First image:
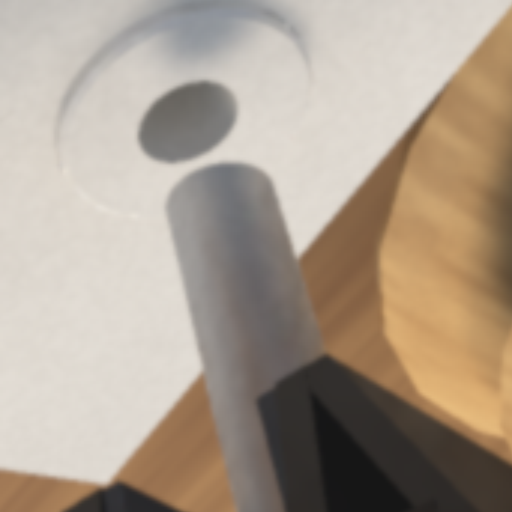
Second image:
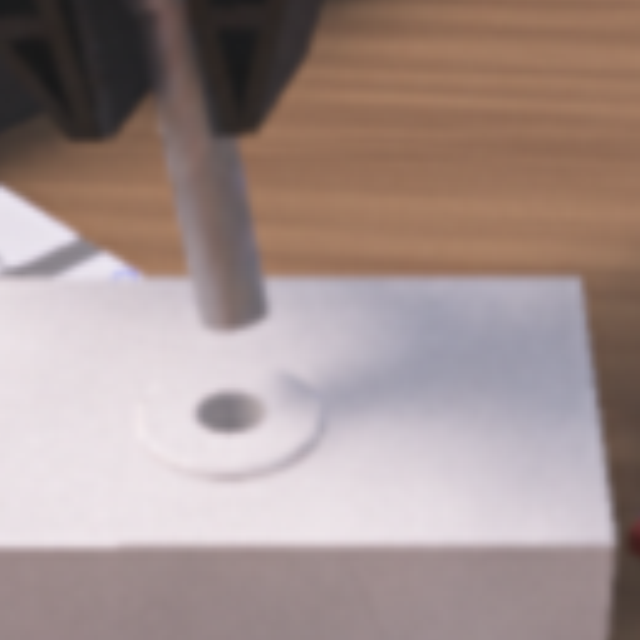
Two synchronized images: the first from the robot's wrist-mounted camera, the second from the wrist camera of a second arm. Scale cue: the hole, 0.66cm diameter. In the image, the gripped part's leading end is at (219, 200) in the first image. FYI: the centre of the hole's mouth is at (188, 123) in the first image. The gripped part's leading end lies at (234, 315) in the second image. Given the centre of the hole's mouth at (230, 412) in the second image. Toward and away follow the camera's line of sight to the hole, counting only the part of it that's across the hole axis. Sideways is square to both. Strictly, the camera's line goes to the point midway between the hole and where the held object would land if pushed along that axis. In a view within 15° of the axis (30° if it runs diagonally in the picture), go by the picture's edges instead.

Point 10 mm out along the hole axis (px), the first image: (251, 226)
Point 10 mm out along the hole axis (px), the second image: (226, 320)
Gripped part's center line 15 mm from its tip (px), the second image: (204, 158)
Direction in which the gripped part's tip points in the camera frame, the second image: [0.13, 0.84, 0.52]
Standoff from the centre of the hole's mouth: 8.9 mm
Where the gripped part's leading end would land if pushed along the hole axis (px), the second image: (237, 397)
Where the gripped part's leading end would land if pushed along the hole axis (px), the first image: (164, 108)

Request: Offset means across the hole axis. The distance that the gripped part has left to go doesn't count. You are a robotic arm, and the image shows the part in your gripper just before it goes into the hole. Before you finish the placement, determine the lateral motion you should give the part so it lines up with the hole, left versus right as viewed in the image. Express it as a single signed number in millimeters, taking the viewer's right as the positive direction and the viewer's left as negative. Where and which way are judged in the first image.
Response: +0.8 mm

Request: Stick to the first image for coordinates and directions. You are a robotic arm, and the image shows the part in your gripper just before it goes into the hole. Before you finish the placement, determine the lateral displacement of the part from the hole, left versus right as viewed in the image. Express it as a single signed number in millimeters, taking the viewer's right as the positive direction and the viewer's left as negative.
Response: -0.8 mm

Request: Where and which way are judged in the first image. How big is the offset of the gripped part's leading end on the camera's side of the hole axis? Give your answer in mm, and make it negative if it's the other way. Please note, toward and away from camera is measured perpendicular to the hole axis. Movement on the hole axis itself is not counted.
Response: 2.2

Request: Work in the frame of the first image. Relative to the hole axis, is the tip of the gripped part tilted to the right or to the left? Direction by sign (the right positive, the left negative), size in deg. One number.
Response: 11
